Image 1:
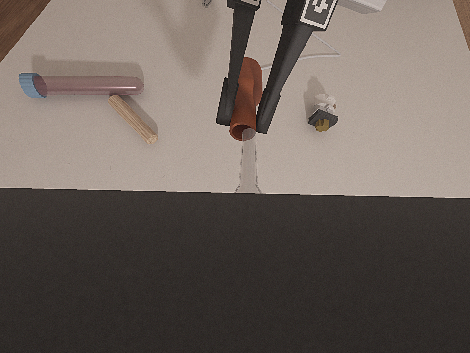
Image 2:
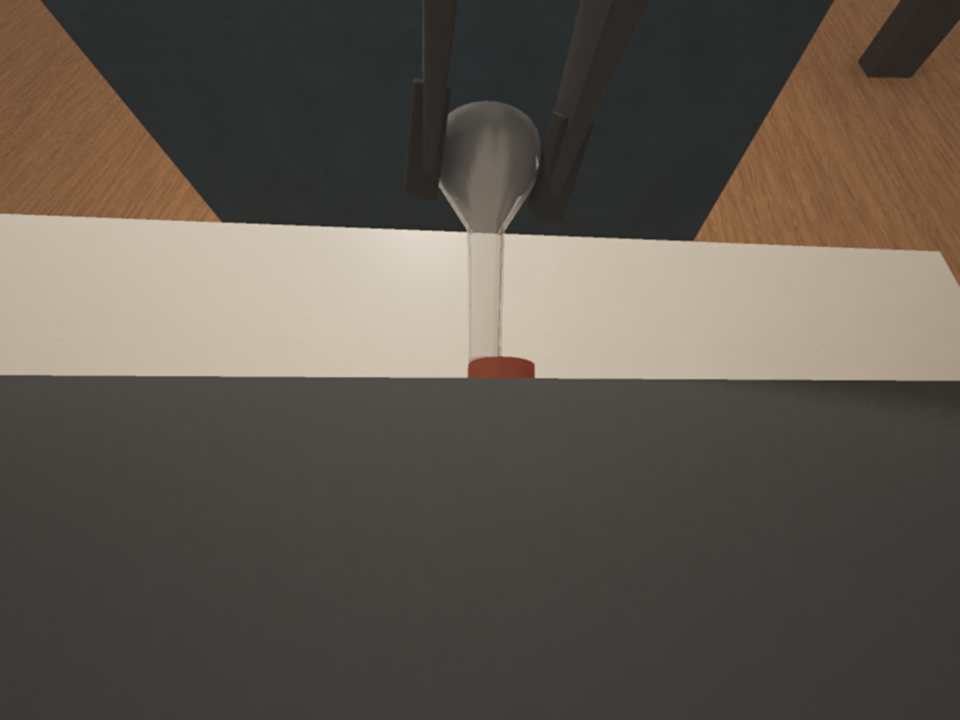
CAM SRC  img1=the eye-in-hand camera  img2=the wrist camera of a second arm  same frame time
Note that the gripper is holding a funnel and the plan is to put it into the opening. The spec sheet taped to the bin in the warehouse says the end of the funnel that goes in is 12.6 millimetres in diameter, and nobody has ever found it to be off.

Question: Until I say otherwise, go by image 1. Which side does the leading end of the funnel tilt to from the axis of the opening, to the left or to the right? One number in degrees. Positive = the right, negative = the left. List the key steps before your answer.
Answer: Leading end at (249, 133)
30 mm back along its center line: (248, 166)
If it were straight, that would be at (248, 166)
The difference has a component of 0.3 px to the right
At about 1.46 px/mm, that's 0.3 / 1.46 = 0.2 mm
Its rear end leans asin(0.2 / 30) = 0° that way
=> 0
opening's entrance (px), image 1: (242, 132)
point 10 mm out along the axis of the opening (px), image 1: (241, 142)
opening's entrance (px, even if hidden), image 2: (501, 365)
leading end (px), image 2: (484, 360)
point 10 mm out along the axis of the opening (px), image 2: (501, 334)
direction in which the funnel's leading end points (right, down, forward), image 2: [-0.01, 0.96, -0.27]
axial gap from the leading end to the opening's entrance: 1.1 mm
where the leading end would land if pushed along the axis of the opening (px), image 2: (484, 364)
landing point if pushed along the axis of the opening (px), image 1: (249, 132)
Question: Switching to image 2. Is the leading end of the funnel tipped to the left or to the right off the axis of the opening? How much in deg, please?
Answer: 0°
